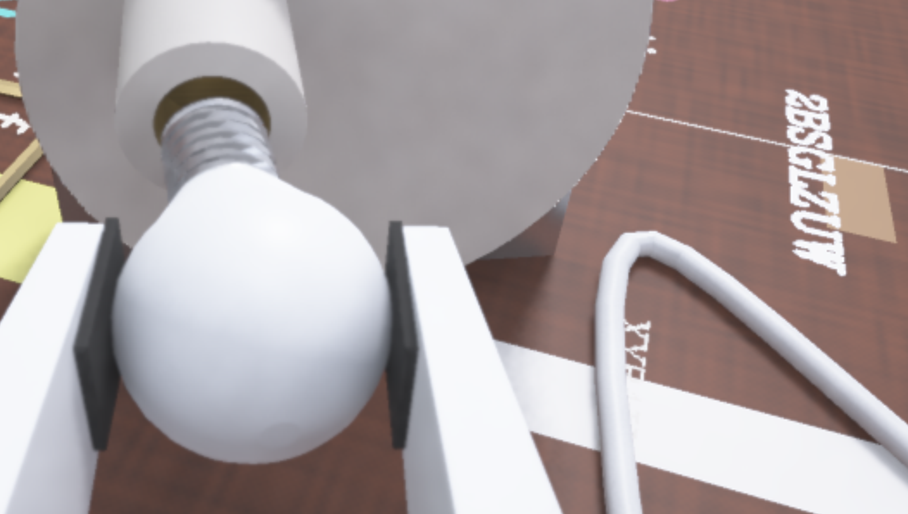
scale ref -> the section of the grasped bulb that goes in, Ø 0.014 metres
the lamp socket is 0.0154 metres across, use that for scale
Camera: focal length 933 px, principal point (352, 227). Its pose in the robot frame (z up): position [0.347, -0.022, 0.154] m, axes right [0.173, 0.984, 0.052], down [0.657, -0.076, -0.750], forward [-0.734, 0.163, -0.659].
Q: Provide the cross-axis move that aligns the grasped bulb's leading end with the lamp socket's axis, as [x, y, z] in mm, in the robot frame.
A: [0.0, 0.0, 0.1]

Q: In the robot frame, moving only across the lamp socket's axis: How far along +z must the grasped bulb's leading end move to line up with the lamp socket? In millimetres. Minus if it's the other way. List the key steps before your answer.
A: Move right ≈ 0.0 mm, along [0.03, 1.00, 0.00]
Move farther from the camera ≈ -0.1 mm, along [0.00, 0.00, -1.00]
z: 0.0 × 0.0 + -0.1 × -1.0 = 0.1 mm
So: 0.1

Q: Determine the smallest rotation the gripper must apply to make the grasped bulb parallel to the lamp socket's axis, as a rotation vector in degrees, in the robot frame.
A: [0, -2, -6]

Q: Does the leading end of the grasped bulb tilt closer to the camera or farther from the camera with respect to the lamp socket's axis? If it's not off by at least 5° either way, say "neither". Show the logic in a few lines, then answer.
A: If it were straight, the grasped bulb would be seen about 36° from end-on
It's seen about 39° from end-on
Its back end leans 39 - 36 = 3° farther from the camera, so its leading end points closer to the camera
So: neither

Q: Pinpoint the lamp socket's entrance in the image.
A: (212, 125)

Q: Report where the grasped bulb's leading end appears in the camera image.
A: (213, 139)

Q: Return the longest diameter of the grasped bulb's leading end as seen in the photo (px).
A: 105 px

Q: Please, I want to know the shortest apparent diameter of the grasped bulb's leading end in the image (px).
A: 81 px

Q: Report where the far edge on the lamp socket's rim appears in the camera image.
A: (215, 171)

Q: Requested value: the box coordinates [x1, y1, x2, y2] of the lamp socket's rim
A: [153, 75, 270, 171]

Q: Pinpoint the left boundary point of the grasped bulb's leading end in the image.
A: (160, 145)

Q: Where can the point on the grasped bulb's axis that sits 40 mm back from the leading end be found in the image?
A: (268, 386)

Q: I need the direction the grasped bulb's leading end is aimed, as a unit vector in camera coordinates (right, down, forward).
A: [-0.24, -0.68, 0.69]

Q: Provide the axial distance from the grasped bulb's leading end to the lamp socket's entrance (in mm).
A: 3.0 mm

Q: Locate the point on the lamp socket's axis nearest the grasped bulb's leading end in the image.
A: (213, 138)

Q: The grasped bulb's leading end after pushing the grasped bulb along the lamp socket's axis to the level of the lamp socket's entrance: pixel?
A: (212, 126)
